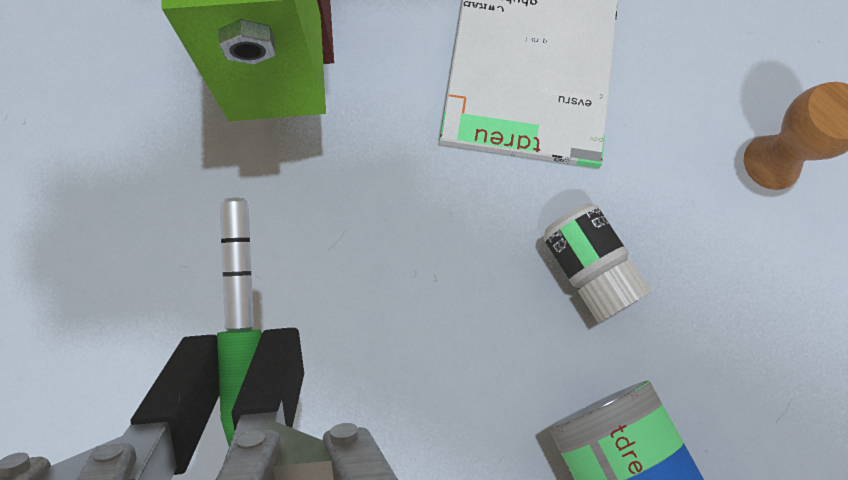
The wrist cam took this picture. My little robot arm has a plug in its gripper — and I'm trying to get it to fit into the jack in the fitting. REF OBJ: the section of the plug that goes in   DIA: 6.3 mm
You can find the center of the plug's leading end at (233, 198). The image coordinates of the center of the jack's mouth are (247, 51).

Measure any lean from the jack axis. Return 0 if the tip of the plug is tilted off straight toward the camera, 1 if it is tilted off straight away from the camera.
0
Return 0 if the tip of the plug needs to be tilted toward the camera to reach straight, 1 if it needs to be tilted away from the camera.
1
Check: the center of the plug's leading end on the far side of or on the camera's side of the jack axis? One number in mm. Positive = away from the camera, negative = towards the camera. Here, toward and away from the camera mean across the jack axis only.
-1.5
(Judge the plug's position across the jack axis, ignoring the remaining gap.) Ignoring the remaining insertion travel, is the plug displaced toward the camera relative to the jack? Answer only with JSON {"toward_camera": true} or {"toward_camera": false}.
{"toward_camera": true}
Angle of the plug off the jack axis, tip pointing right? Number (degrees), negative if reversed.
-1
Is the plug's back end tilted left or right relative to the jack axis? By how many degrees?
Right, 1°
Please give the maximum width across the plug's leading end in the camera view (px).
20 px
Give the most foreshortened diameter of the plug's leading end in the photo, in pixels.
2 px
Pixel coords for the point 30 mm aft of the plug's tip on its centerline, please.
(239, 331)
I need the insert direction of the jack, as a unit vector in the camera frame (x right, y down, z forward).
[-0.09, -0.96, 0.26]
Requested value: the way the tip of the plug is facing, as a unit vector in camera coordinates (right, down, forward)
[-0.05, -1.00, 0.03]
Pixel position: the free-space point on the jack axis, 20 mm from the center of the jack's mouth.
(250, 126)
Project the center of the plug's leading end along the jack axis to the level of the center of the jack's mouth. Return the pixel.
(230, 47)
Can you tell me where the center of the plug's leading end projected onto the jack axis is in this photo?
(252, 200)
